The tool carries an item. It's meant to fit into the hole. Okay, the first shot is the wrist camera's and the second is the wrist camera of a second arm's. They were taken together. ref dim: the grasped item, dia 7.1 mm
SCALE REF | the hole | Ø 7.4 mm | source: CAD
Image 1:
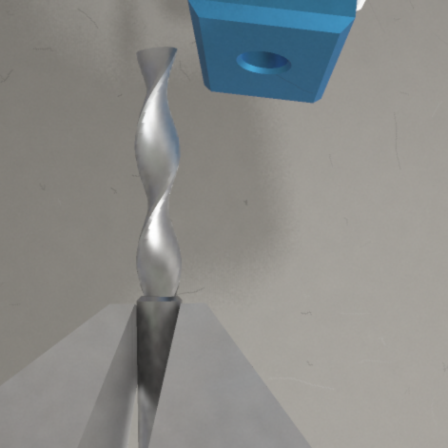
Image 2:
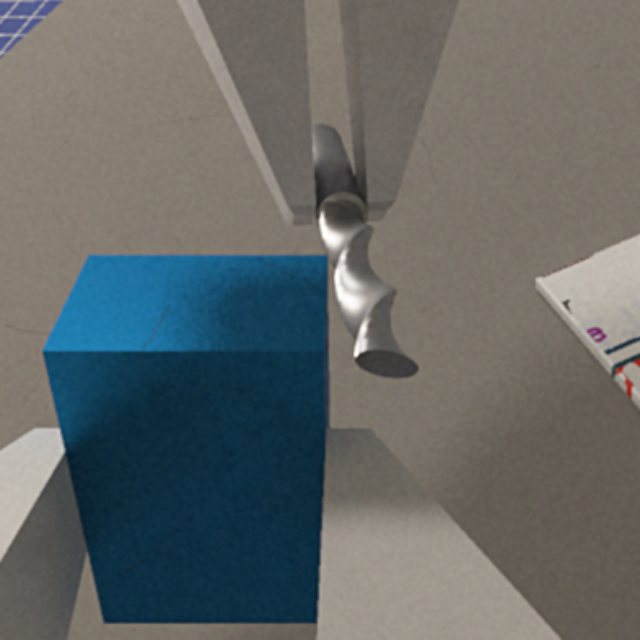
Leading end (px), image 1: (156, 51)
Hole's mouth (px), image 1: (263, 63)
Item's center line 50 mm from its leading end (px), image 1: (160, 370)
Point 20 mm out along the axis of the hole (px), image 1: (249, 188)
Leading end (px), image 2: (387, 364)
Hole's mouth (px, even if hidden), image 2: (224, 374)
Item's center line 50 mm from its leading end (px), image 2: (333, 187)
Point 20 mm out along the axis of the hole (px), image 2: (242, 282)
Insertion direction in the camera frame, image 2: [0.00, 0.59, -0.81]
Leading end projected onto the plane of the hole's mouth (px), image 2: (387, 366)
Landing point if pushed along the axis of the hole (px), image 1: (156, 48)

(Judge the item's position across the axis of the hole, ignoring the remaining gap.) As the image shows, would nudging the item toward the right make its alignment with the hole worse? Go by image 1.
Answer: No

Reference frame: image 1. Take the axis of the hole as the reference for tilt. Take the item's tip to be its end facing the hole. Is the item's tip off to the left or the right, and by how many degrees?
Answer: The left, 7.3°

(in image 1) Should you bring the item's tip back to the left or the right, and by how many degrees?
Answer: The right, 7.3°

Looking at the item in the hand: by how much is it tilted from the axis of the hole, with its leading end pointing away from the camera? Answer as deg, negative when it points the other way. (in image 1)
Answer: -0.9

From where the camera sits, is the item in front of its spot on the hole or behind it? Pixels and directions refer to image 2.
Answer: in front

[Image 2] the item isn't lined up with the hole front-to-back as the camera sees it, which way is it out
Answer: forward, toward the camera

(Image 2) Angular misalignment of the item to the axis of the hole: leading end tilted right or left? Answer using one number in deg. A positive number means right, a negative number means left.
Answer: 7.0

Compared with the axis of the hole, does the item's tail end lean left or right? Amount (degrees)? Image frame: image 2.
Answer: Left, 7.0°
